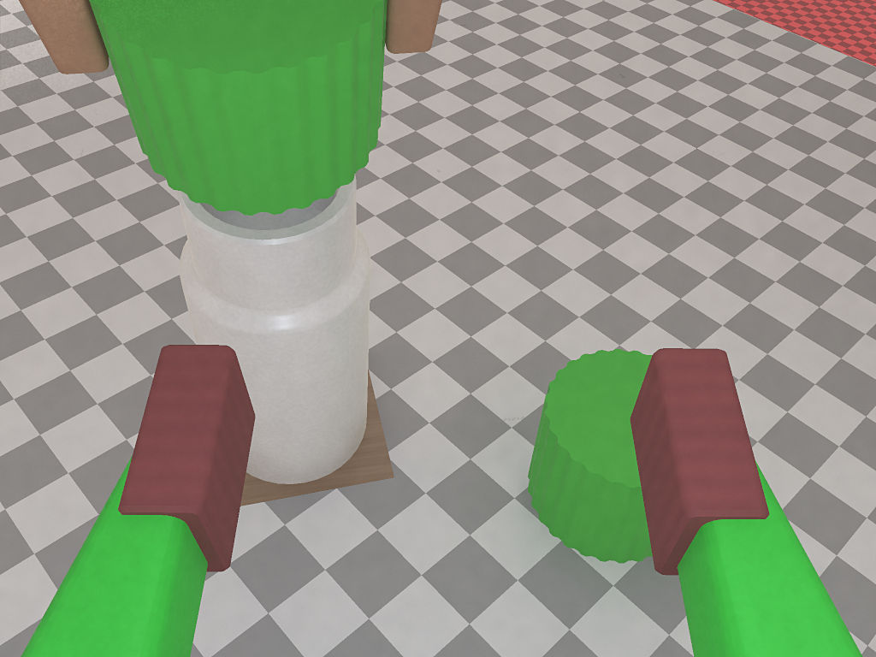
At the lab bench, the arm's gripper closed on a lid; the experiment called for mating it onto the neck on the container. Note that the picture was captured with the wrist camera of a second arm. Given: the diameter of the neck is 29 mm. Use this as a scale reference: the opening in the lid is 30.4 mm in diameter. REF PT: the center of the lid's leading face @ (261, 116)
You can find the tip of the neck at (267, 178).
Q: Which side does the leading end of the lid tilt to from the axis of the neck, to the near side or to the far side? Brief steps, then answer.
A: If it were straight, the lid would be seen about 52° from end-on
It's seen about 41° from end-on
Its rear end leans 52 - 41 = 11° to the near side, so its leading end points to the far side
Answer: far side
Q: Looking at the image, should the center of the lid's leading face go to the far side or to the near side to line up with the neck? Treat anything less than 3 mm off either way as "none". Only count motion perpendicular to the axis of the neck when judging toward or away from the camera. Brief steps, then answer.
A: Leading end at (261, 116), neck at (267, 178)
Gap along the axis ≈ 12.4 mm
Pushed straight on, it lands at (267, 177)
Its miss has a component of 0.3 px to the far side
Scale that way ≈ 4.16 px/mm
Offset = 0.3 / 4.16 = 0.1 mm
Answer: none
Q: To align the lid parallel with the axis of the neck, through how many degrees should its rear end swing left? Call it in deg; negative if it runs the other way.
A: -1
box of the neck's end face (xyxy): [180, 123, 352, 239]
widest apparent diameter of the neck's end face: 173 px
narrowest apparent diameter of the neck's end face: 115 px
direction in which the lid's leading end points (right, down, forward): [-0.10, 0.45, 0.89]
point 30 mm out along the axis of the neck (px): (249, 10)
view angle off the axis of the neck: 48°
